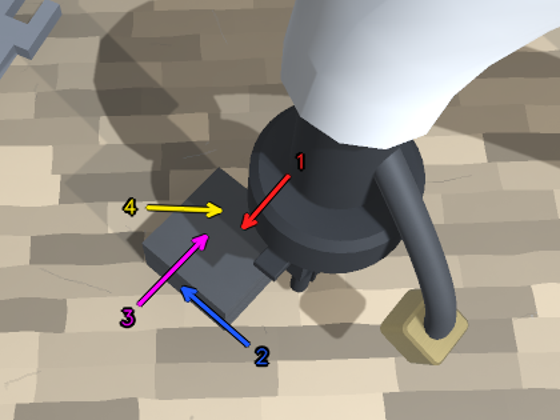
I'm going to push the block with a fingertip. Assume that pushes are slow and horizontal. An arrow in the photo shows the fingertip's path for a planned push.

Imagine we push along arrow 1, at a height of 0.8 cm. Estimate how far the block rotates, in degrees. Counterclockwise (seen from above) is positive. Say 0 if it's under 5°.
0
